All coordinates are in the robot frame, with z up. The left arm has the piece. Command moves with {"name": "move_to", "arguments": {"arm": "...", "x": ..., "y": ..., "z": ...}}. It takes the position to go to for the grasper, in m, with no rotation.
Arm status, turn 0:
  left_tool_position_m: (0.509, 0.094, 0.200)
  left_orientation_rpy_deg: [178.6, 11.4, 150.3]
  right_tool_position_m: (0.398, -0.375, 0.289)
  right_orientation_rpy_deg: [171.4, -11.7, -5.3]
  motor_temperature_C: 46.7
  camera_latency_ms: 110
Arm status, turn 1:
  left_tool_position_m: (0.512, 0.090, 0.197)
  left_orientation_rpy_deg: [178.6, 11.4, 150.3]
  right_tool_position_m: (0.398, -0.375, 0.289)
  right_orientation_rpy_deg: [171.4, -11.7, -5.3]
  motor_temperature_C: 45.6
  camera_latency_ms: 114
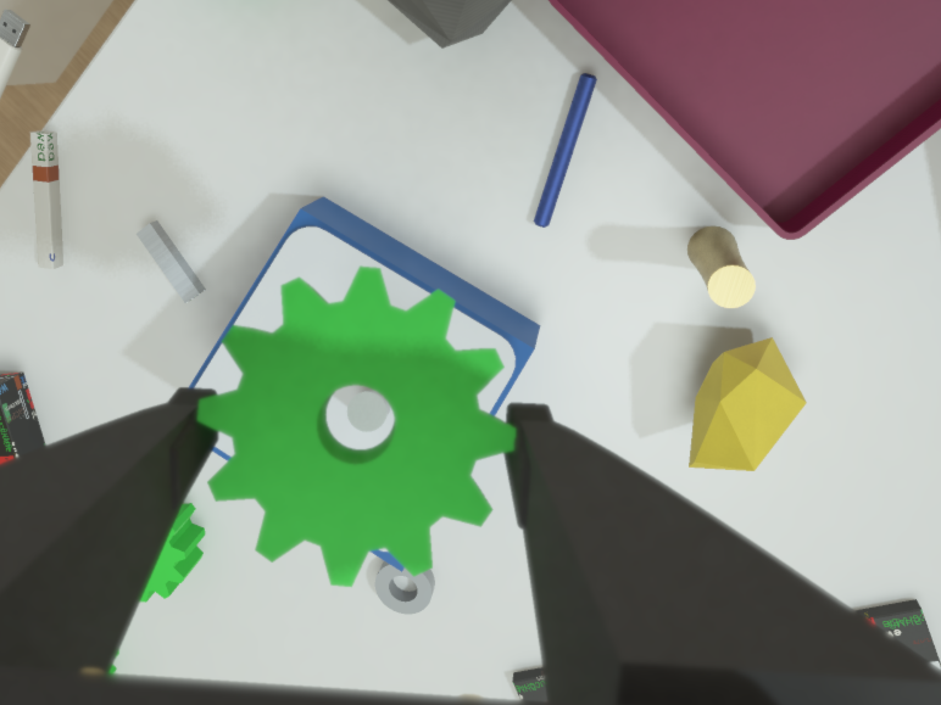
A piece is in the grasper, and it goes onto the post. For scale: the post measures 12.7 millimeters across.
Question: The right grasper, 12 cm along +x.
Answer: {"name": "move_to", "arguments": {"arm": "right", "x": 0.518, "y": -0.375, "z": 0.289}}
